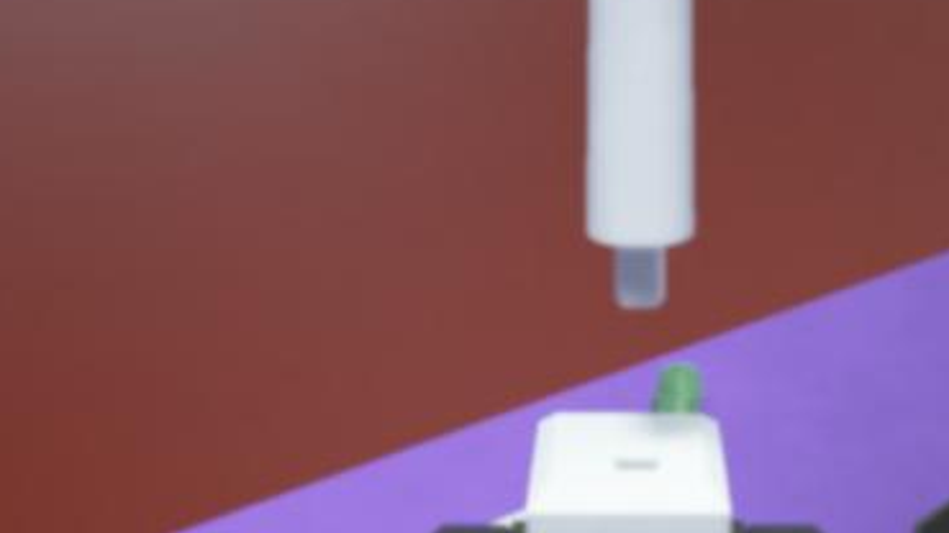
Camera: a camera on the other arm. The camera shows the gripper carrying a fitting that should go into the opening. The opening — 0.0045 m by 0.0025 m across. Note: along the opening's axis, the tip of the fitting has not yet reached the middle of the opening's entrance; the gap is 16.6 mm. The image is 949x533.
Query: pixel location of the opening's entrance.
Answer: (636, 465)

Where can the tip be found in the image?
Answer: (639, 302)

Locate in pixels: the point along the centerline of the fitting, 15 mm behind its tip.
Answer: (640, 123)

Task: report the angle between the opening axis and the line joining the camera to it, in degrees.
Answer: 61

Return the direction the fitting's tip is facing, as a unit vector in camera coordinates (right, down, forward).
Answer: [0.00, 0.92, 0.38]

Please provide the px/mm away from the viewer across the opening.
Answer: 5.4

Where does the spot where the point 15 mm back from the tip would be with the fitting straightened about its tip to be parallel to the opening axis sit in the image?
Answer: (640, 123)

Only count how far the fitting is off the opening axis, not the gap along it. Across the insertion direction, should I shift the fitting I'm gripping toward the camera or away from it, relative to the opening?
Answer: I should shift it away from the camera.

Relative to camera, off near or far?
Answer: Near

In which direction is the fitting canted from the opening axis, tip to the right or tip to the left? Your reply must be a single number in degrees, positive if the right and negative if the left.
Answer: 0
